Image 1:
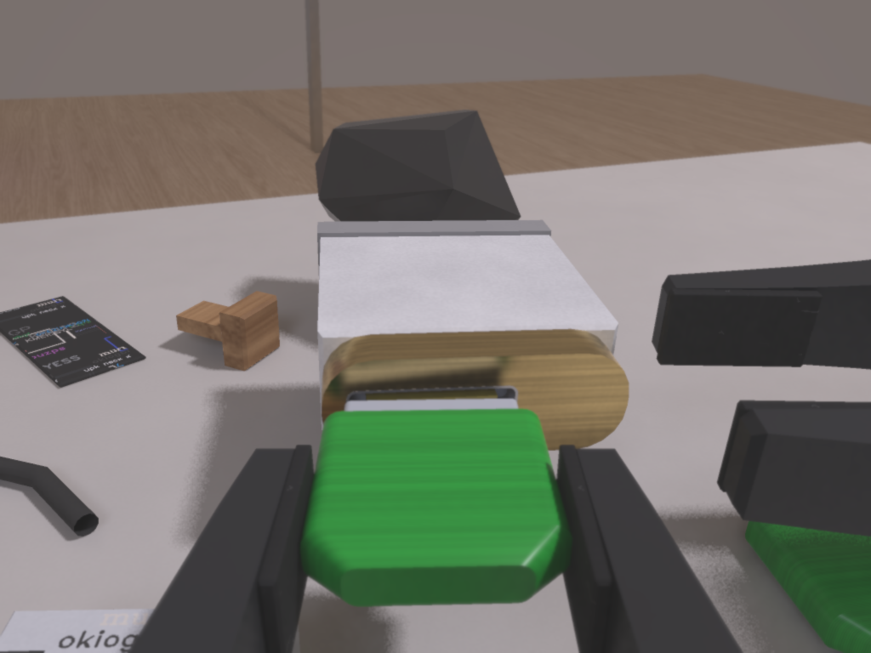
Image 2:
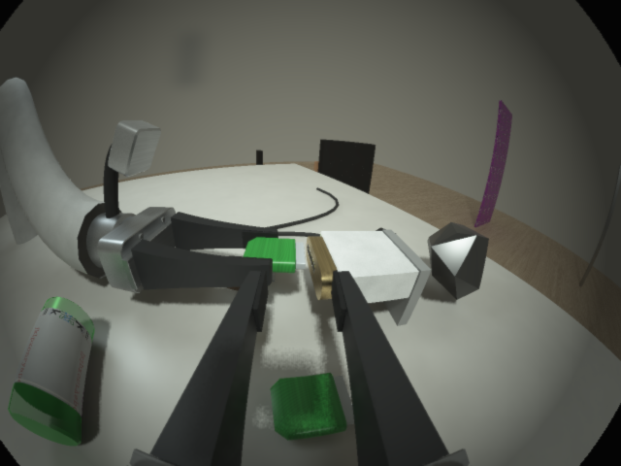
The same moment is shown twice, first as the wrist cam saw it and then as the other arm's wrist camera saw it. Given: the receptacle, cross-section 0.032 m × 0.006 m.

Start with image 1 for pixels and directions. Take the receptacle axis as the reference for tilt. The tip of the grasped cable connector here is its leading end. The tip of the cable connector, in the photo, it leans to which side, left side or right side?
right
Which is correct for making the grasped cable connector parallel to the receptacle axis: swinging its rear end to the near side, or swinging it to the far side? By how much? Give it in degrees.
Far side, 1.4°
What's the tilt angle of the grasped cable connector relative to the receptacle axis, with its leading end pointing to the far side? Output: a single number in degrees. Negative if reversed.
1.4
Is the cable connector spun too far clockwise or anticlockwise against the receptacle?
anticlockwise
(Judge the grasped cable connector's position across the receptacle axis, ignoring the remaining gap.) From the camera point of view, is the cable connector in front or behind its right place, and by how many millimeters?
In front, 1.4 mm
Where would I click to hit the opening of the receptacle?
(433, 404)
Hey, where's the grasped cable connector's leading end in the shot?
(431, 412)
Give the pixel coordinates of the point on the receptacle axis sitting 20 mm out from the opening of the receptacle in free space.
(447, 467)
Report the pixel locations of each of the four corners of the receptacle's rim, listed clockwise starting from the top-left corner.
(348, 393), (516, 387), (513, 414), (349, 420)
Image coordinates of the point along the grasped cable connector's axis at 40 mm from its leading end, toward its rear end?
(437, 569)
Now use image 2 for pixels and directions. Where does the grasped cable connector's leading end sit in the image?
(304, 255)
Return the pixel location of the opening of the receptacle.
(310, 257)
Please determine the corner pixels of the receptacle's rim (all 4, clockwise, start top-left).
(307, 242), (315, 266), (314, 273), (307, 249)
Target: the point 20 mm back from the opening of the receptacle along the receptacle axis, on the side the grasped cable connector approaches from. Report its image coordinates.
(283, 257)
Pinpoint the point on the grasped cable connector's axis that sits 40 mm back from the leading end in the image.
(250, 252)
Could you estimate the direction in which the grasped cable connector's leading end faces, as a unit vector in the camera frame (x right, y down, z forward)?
[1.00, 0.04, 0.05]
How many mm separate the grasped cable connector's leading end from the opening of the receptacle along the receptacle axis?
4.8 mm
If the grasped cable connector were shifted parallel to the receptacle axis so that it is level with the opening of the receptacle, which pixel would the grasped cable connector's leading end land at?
(310, 254)
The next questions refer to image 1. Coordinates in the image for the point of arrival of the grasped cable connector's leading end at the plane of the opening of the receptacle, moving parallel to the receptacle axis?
(428, 398)
